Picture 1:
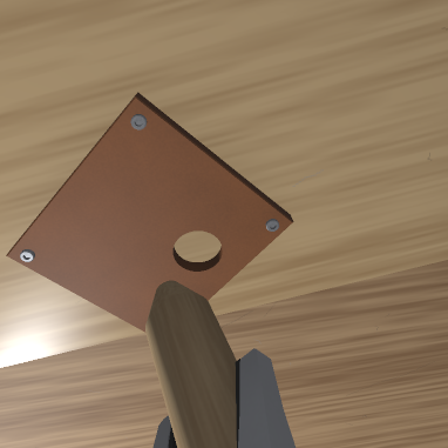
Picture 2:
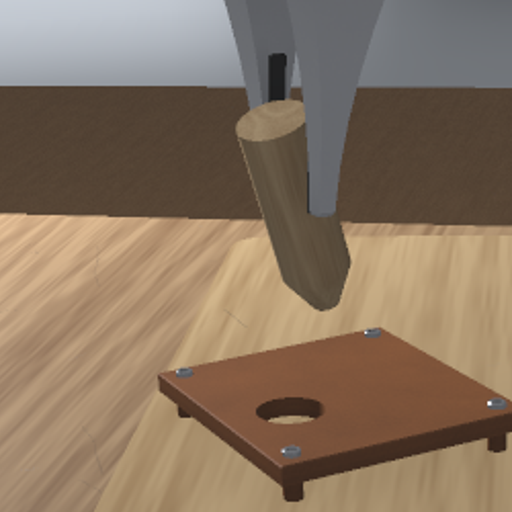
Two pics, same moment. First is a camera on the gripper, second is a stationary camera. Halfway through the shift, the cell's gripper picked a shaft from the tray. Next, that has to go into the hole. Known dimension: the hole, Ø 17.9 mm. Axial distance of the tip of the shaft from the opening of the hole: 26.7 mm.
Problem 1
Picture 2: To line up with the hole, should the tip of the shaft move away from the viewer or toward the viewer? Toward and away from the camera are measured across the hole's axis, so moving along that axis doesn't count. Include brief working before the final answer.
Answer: Picture 2: tip at [326, 302], hole at [290, 410]
Picture 1: tip at [167, 289], hole at [197, 251]
Let g be the gap along the axis, d the offset away from picture 2's camera, and s the offset to the right in picture 2
s ≈ 9.9 mm
In picture 2 it looks 26.6 mm out along the axis: 0.93 g + 0.37 d = 26.6
In picture 1 it looks -8.6 mm across the axis (right is positive): -0.92 d - 0.39 s = -8.6
Solving: g = 26.6 mm, d = 5.2 mm
=> Toward
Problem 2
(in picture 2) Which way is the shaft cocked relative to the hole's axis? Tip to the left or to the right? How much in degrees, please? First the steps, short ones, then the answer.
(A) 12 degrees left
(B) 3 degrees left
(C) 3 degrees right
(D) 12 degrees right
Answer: Tip at [326, 302]
50 mm back along its center line: [276, 133]
If it were straight, that would be at [319, 105]
The difference has a component of 44.5 px to the left
At about 4.21 px/mm, that's 44.5 / 4.21 = 10.6 mm
Its back end leans asin(10.6 / 50) = 12° that way, so its tip points to the right
=> D
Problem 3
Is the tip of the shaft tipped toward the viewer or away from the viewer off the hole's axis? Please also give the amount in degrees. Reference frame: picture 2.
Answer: Away, 16 degrees
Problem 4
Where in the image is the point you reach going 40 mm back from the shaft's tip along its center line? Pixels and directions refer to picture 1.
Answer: [222, 436]
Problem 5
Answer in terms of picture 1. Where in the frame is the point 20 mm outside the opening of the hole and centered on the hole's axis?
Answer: [197, 291]
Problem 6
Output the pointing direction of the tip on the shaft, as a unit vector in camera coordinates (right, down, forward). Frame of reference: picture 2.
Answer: [0.28, 0.76, 0.59]
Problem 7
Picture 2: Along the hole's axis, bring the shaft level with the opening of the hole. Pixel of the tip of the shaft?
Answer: [329, 401]
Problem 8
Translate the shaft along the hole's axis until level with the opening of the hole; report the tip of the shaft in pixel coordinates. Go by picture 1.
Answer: [173, 235]
